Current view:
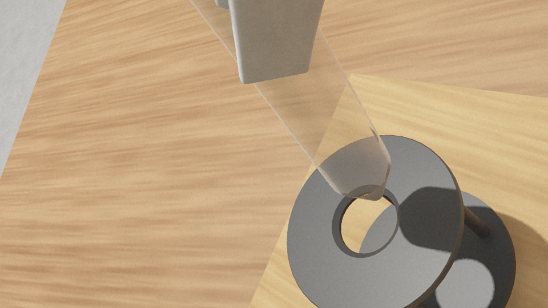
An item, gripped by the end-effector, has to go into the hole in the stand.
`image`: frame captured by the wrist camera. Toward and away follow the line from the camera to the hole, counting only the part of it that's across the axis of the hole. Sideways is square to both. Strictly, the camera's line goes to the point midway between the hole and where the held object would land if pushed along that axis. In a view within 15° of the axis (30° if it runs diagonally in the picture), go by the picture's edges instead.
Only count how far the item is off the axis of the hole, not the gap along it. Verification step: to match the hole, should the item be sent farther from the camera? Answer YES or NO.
YES
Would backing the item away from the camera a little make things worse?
No
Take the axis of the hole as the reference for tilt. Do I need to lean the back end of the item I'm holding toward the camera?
No.
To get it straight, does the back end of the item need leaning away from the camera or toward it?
Away from the camera
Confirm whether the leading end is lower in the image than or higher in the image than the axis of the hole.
Higher
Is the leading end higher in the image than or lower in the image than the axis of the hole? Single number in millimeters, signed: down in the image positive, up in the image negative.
-9.0
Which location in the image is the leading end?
(375, 194)
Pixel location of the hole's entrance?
(364, 220)
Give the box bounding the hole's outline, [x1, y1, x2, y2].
[336, 190, 394, 251]
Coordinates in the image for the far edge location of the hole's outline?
(343, 204)
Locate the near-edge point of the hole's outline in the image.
(387, 237)
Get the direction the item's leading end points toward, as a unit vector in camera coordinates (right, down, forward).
[0.41, 0.49, 0.76]
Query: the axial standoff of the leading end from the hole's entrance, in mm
11.6 mm
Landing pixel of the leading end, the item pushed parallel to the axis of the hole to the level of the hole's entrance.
(391, 206)
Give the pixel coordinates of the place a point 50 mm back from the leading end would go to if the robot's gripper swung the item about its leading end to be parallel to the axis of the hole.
(286, 126)
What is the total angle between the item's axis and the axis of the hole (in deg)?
12°
